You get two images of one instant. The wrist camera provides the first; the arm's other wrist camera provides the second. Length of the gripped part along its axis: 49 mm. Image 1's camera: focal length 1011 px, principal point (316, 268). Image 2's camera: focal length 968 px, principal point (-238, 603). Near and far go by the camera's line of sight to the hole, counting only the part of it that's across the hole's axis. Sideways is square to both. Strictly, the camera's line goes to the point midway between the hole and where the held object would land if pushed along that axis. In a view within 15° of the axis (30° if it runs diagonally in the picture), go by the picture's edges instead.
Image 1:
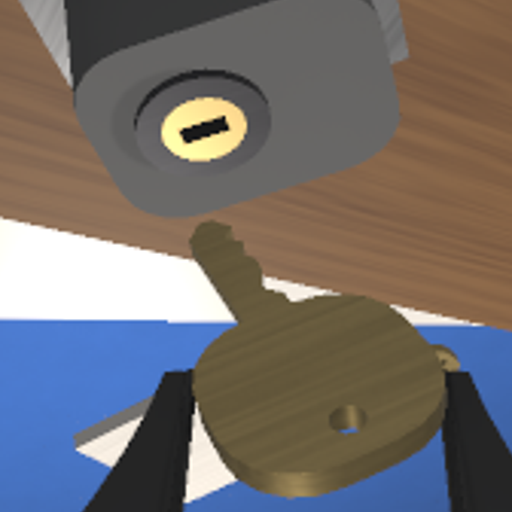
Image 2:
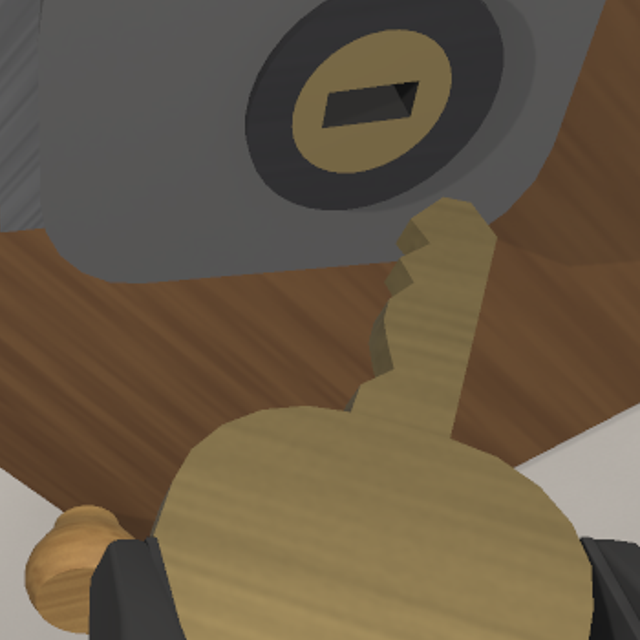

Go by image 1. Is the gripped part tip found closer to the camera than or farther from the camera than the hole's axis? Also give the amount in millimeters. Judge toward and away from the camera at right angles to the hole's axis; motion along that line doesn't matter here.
0.3 mm closer
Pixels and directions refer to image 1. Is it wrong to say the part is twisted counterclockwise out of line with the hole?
Yes
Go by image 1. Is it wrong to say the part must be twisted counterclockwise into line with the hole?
No
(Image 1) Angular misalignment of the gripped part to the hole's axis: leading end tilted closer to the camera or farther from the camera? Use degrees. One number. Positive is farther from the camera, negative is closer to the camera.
17
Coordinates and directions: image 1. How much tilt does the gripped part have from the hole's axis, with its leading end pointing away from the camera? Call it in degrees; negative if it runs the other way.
17
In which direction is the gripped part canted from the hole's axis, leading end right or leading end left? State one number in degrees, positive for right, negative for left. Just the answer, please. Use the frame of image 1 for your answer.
-15
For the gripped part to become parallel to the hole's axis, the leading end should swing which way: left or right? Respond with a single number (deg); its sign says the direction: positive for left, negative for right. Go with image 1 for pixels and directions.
-15
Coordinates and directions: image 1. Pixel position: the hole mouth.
(204, 129)
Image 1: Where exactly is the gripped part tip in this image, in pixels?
(205, 229)
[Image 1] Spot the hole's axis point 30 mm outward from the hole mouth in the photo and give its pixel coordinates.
(236, 290)
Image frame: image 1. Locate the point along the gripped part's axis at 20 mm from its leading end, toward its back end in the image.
(262, 309)
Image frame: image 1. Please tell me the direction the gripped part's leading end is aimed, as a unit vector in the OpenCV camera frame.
[-0.42, -0.51, 0.75]
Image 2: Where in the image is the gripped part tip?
(448, 212)
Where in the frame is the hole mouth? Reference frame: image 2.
(369, 104)
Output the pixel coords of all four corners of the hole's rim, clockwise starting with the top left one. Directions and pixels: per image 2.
(328, 92), (419, 80), (410, 117), (321, 128)
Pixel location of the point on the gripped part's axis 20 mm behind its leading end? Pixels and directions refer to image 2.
(397, 408)
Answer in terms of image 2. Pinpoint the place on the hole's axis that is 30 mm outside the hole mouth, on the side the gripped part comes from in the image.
(449, 279)
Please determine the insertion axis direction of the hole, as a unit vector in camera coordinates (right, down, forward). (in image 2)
[0.21, -0.74, 0.64]
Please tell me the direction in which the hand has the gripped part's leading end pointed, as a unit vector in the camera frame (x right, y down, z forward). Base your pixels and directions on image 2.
[0.42, -0.84, 0.34]
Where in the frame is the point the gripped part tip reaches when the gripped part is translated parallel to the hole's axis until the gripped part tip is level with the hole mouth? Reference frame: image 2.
(397, 109)
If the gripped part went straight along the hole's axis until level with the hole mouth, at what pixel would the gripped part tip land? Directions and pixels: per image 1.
(187, 131)
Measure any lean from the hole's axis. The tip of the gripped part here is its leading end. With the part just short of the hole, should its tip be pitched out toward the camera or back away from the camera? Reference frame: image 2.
Back away from the camera
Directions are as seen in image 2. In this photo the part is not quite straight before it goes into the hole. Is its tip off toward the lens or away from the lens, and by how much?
Toward the lens, 2°
